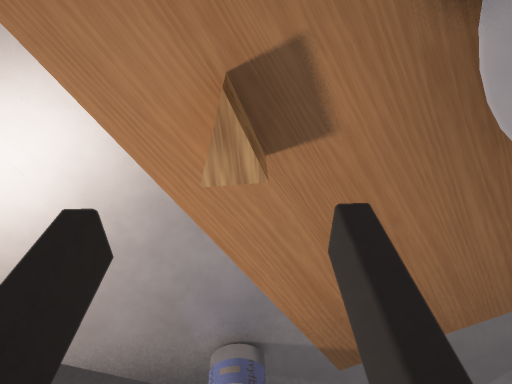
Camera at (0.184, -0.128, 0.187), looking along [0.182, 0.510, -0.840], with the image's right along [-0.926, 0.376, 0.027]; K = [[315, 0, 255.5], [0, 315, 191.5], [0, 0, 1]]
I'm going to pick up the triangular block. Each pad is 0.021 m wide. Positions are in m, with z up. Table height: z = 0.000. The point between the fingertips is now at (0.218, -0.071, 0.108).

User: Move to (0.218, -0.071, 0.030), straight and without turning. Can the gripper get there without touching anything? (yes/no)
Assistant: yes
